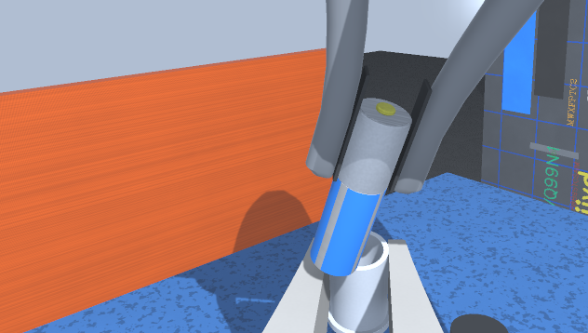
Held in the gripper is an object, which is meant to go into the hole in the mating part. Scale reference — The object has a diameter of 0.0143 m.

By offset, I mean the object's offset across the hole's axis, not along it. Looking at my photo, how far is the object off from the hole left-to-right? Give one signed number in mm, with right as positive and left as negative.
-7.6 mm
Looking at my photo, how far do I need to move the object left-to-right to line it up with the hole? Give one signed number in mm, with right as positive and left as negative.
+7.6 mm
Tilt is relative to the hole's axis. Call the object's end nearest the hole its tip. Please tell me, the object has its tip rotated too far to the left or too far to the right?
Too far to the left.
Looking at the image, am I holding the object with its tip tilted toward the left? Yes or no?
Yes
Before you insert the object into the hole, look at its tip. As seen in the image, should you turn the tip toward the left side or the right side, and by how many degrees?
The right side, 16 degrees
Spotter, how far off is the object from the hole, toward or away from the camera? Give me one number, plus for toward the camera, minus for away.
+14.9 mm
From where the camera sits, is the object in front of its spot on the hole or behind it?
in front
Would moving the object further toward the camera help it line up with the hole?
No
